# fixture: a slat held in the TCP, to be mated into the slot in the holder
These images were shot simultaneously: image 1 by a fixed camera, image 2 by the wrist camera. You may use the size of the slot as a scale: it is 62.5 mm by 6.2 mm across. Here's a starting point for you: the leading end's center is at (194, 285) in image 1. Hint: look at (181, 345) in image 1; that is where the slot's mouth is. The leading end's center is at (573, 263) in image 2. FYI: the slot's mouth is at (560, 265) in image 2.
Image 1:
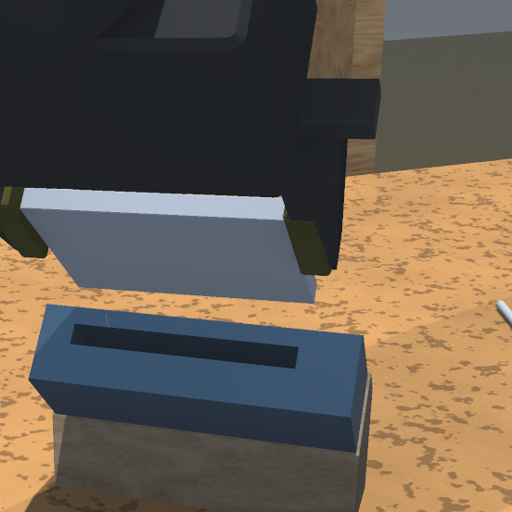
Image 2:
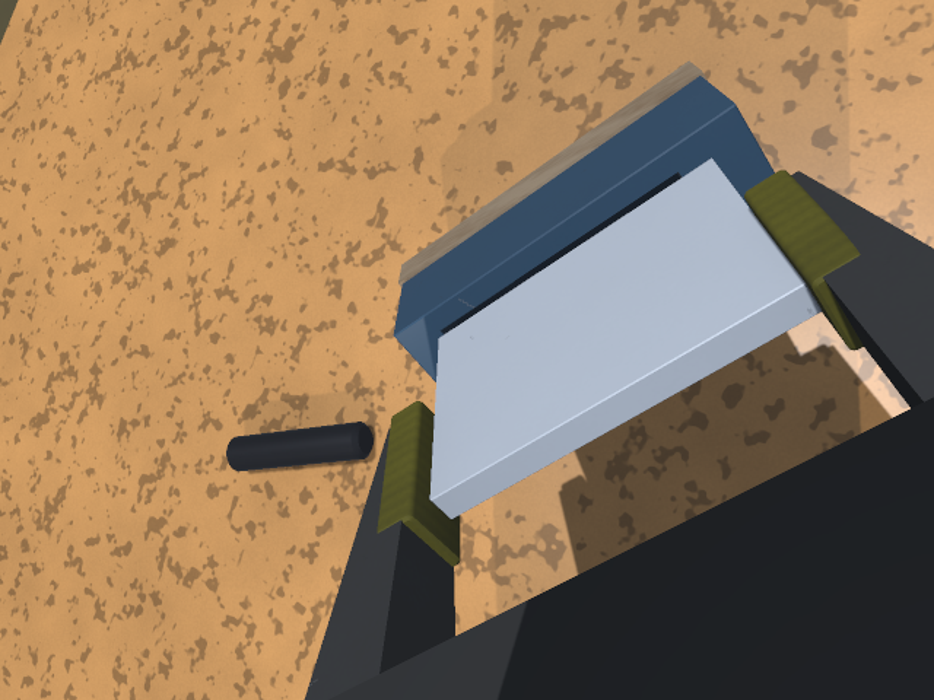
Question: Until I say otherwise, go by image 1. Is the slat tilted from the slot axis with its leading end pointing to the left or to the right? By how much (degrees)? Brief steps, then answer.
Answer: Leading end at (194, 285)
30 mm back along its center line: (167, 236)
If it were straight, that would be at (172, 230)
The difference has a component of 6.5 px to the left
At about 4.32 px/mm, that's 6.5 / 4.32 = 1.5 mm
Its tail end leans asin(1.5 / 30) = 3° that way, so its leading end points to the right
Answer: 3° right
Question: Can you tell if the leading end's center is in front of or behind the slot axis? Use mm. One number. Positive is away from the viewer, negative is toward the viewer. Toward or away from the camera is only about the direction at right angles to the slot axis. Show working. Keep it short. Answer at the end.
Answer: Image 1: leading end at (194, 285), slot at (181, 345)
Image 2: leading end at (573, 263), slot at (560, 265)
Let g be the gap along the axis, d the offset away from image 1's camera, and s the offset to the right in image 1
s ≈ 9.2 mm
In image 1 it looks 12.5 mm out along the axis: 0.42 g + 0.91 d - 0.03 s = 12.5
In image 2 it looks 0.2 mm out along the axis: 0.41 g - 0.55 d - 0.72 s = 0.2
Solving: g = 21.9 mm, d = 3.9 mm
Answer: +3.9
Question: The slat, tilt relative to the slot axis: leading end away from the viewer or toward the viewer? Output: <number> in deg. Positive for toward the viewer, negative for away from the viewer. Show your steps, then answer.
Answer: If it were straight, the slat would be seen about 27° from end-on
It's seen about 26° from end-on
Its tail end leans 27 - 26 = 1° toward the viewer, so its leading end points away from the viewer
Answer: -1
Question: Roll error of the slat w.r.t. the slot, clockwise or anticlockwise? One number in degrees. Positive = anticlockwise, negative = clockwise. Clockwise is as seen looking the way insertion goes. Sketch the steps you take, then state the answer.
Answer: Across its leading end, its midline runs from (80, 278) to (315, 294)
Matched to the slot, that would run from (81, 277) to (315, 295)
So it's rolled about 1° anticlockwise
Answer: +1
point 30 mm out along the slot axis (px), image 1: (159, 299)
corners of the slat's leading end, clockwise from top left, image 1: (82, 268), (317, 284), (314, 304), (78, 287)
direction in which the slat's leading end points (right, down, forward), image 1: [0.30, 0.34, 0.89]
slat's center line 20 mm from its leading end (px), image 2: (587, 317)
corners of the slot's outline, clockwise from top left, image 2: (440, 330), (678, 171), (693, 195), (456, 349)
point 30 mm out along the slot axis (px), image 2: (576, 330)
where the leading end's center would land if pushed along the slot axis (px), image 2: (562, 223)
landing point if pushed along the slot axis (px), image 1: (207, 320)
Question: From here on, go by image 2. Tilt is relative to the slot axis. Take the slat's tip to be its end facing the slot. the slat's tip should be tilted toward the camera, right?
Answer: no
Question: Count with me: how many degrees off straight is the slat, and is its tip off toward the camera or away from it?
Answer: 3 degrees, toward the camera.
